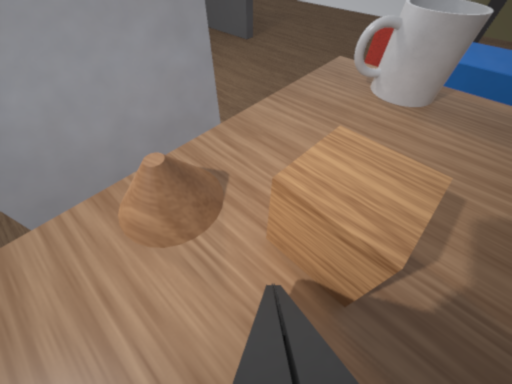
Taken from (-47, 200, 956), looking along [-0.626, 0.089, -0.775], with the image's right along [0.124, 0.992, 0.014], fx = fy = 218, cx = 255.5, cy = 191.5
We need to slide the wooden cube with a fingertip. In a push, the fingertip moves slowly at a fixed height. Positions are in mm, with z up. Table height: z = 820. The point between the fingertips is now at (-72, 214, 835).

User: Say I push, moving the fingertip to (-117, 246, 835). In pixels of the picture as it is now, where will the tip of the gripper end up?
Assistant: (309, 219)

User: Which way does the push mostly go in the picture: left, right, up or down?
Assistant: up

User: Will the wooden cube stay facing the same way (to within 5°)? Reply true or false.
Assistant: false

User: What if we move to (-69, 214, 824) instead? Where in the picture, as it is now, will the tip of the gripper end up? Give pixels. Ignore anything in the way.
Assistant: (272, 312)

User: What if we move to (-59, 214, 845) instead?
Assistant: (279, 328)
